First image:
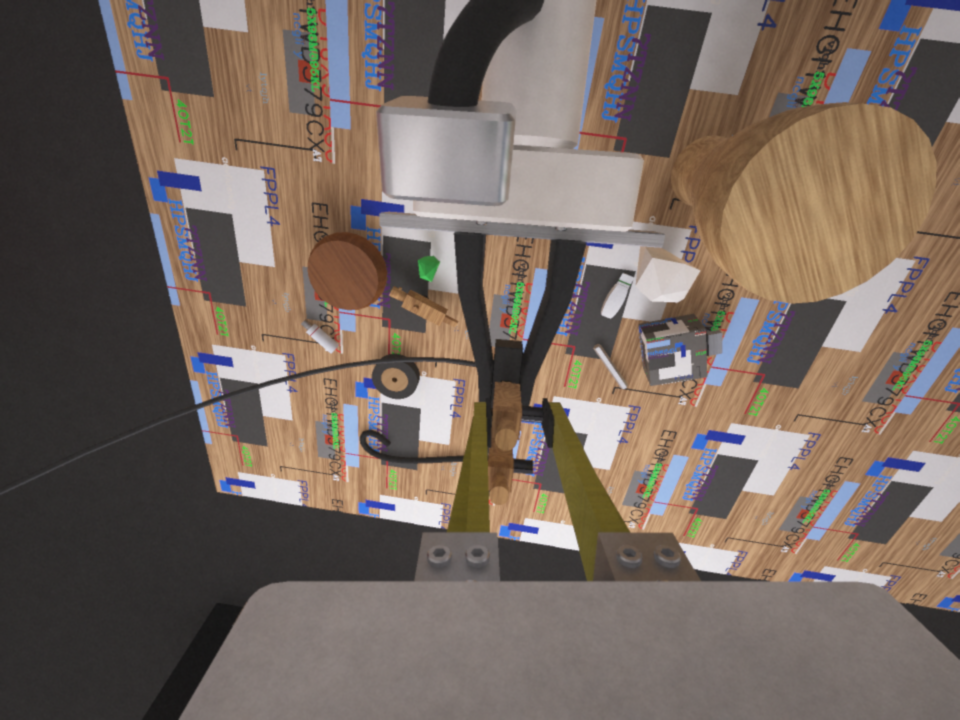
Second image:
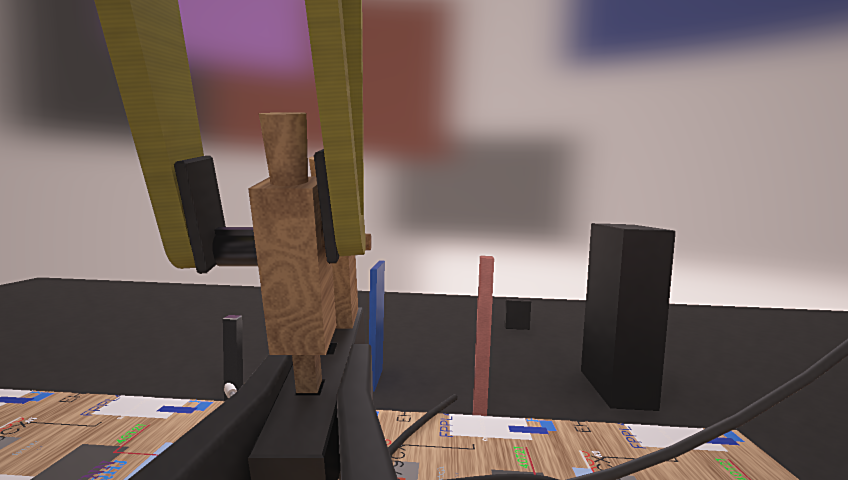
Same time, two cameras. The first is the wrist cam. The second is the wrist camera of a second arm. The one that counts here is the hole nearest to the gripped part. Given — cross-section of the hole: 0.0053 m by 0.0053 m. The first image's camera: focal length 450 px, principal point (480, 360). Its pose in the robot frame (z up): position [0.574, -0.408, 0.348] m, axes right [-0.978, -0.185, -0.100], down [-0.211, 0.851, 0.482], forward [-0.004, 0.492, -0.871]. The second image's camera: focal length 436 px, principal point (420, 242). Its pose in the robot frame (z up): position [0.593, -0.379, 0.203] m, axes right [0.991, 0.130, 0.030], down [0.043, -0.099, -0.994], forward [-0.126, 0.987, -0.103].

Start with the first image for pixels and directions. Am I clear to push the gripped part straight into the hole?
Yes. It's lined up and straight, so push it straight in.

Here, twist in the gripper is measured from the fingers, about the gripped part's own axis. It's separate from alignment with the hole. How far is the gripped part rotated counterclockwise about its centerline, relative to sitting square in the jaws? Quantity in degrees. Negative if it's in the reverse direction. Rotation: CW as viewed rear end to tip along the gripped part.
-4.1
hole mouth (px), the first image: (506, 386)
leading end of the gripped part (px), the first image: (506, 386)
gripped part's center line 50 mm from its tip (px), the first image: (506, 429)
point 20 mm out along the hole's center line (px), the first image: (505, 401)
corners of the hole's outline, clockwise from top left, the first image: (501, 380), (511, 381), (510, 391), (500, 390)
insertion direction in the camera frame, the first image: [0.06, -0.28, 0.96]
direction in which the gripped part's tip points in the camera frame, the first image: [0.06, -0.28, 0.96]
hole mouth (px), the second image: (310, 387)
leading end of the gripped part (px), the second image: (309, 386)
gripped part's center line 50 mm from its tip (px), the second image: (287, 161)
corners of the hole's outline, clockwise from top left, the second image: (301, 379), (324, 379), (319, 394), (295, 394)
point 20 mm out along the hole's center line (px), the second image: (302, 306)
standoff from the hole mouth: 0.2 mm
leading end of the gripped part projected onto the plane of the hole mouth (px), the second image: (309, 387)
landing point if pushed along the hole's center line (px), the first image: (506, 386)
